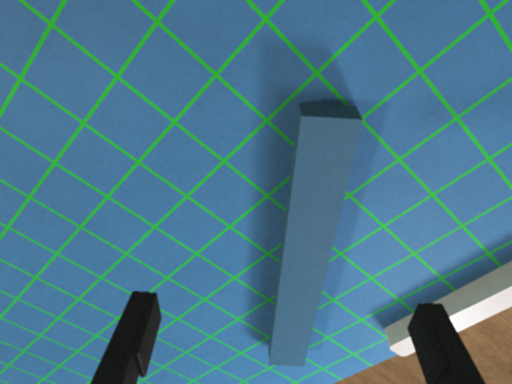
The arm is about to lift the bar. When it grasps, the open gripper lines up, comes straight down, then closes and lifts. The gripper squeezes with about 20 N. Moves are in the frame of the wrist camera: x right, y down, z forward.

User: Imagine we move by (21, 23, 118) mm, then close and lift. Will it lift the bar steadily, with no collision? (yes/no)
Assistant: no

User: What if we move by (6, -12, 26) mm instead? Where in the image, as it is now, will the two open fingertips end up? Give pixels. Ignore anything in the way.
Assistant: (193, 251) and (397, 259)
